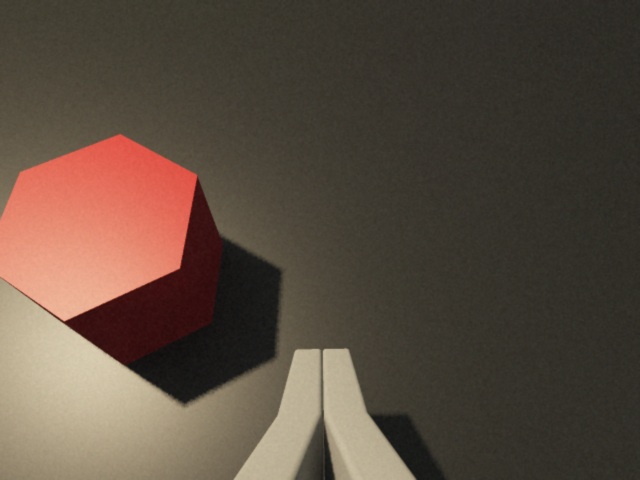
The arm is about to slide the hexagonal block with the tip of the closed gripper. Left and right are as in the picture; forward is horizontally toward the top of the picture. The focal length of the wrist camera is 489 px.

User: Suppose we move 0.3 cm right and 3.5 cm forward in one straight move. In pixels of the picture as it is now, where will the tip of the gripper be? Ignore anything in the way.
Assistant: (332, 240)

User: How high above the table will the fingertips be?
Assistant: 2.1 cm

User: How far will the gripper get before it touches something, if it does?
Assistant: All the way
